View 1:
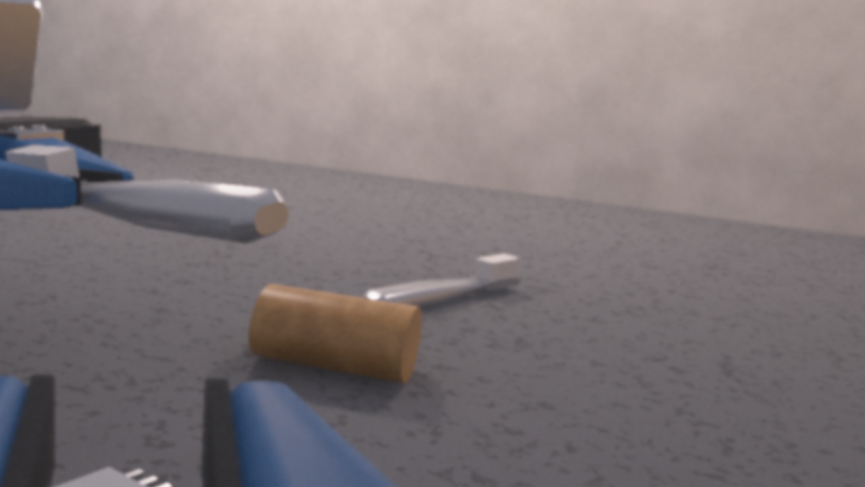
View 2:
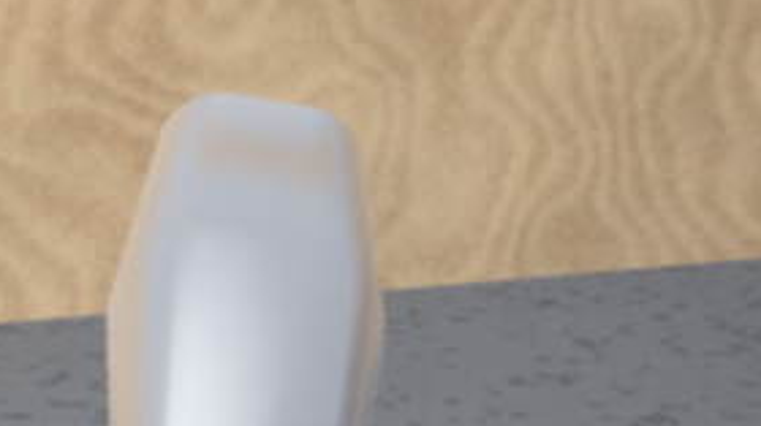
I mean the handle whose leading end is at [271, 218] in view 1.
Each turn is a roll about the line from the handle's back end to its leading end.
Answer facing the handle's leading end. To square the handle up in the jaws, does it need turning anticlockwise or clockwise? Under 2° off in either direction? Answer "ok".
Clockwise
